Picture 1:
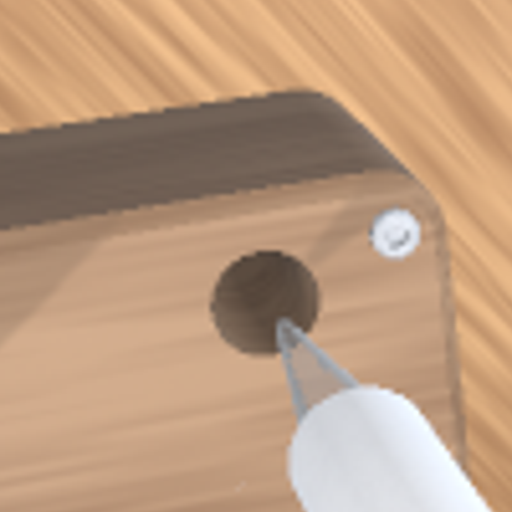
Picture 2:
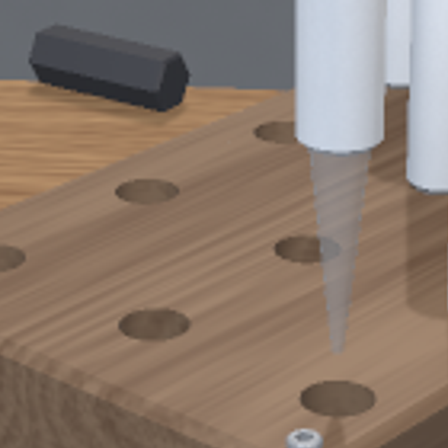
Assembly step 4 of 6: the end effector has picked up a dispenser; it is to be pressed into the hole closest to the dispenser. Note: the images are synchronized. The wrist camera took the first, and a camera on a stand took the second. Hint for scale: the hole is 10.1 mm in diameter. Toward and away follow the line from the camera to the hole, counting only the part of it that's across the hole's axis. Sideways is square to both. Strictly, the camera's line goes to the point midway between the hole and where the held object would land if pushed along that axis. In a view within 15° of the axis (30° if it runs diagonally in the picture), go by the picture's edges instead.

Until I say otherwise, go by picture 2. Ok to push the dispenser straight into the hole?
Yes. It's lined up and straight, so push it straight in.
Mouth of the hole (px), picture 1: [266, 303]
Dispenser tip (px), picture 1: [283, 327]
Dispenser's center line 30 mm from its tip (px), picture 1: [361, 456]
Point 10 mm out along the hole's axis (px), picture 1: [286, 339]
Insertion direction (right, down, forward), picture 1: [-0.27, -0.33, 0.90]
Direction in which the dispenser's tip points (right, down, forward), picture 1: [-0.27, -0.33, 0.90]
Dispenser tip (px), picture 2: [337, 350]
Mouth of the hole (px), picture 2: [337, 398]
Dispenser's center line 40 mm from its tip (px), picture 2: [340, 56]
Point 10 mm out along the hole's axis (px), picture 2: [338, 330]
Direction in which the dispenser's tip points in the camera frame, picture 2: [-0.02, 0.87, 0.49]
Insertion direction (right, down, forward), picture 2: [-0.02, 0.87, 0.49]
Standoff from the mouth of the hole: 0.7 cm
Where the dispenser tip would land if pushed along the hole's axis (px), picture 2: [337, 399]
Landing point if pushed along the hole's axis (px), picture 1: [268, 302]
